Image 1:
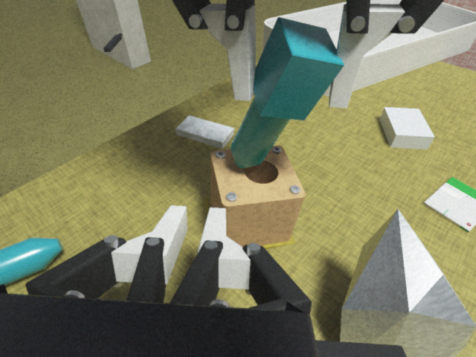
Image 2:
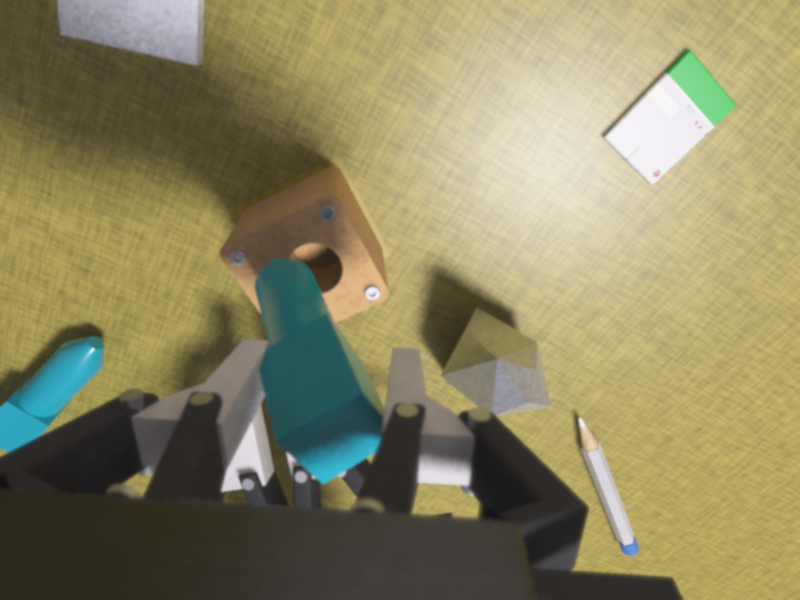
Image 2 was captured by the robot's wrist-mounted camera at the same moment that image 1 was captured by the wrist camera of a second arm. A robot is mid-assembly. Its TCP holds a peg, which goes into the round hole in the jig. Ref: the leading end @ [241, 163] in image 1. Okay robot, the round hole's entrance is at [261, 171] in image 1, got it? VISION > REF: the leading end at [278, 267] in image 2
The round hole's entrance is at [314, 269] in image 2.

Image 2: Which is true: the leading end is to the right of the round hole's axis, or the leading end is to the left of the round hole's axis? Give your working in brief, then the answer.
Leading end at [278, 267], round hole at [314, 269]
Gap along the axis ≈ 1.3 mm
Pushed straight in, it lands at [279, 265]
Its miss has a component of 35.9 px to the left
Scale that way ≈ 2.85 px/mm
Offset = 35.9 / 2.85 = 12.6 mm
Final answer: Left

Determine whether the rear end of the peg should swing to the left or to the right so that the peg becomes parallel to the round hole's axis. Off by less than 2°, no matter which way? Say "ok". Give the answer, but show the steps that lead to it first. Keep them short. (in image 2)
Leading end at [278, 267]
50 mm back along its center line: [310, 356]
If it were straight, that would be at [255, 343]
The difference has a component of 57.4 px to the right
At about 3.74 px/mm, that's 57.4 / 3.74 = 15.3 mm
Its rear end leans asin(15.3 / 50) = 18° that way, so its leading end points to the left
Final answer: Left

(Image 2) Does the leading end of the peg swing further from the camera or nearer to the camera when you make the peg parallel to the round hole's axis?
Further

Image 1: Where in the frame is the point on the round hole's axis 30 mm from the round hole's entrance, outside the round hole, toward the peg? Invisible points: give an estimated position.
[268, 128]

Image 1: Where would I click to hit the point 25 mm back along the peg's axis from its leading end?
[256, 136]

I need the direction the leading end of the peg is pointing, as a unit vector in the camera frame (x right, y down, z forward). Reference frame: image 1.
[-0.31, 0.52, 0.80]

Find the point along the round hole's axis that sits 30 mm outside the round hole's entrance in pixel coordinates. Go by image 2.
[308, 309]

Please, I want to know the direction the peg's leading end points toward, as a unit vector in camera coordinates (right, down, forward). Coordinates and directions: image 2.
[-0.36, -0.55, 0.75]

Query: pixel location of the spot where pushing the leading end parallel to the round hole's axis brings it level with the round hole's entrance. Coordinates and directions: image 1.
[241, 164]

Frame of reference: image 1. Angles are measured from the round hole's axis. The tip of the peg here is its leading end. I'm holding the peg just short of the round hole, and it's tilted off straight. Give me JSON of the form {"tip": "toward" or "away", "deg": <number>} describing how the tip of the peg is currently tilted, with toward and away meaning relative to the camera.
{"tip": "away", "deg": 10}

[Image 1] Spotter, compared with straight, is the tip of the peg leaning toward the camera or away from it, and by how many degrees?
Away from the camera, 10°
